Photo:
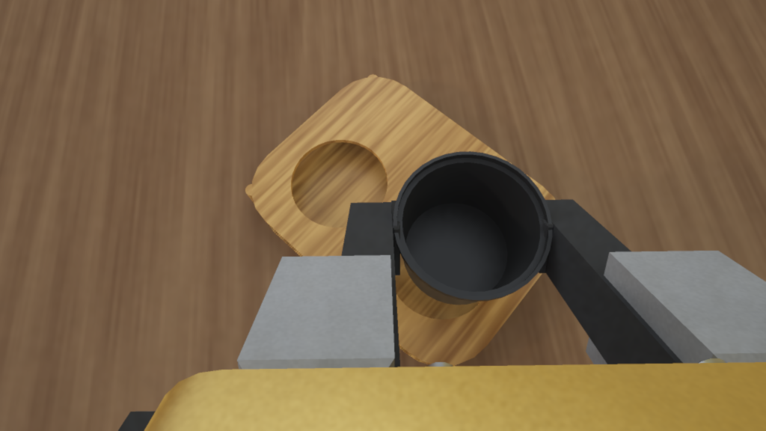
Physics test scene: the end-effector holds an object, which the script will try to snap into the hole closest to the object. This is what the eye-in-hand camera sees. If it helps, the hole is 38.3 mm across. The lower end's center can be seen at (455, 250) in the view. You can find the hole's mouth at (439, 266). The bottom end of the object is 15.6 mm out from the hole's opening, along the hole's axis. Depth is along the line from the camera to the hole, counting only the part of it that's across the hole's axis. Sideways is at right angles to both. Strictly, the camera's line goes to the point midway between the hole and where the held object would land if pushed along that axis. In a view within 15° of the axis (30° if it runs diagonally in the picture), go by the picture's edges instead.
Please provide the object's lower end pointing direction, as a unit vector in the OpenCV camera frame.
[0.01, 0.36, 0.93]
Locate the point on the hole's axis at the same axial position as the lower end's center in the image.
(446, 255)
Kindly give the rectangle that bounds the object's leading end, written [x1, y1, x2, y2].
[402, 201, 509, 304]
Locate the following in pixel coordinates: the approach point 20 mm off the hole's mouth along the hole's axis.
(448, 251)
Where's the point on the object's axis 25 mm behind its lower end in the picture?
(469, 225)
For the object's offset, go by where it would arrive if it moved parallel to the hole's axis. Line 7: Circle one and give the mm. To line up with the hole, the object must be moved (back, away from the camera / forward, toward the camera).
Forward, toward the camera, 3.0 mm
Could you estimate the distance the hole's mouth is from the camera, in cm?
15.5 cm
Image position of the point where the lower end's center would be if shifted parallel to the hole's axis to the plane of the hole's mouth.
(448, 262)
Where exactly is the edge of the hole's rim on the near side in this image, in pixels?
(413, 310)
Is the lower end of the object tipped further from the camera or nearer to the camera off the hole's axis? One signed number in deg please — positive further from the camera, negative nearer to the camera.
-0.1
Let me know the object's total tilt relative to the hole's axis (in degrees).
1.1°
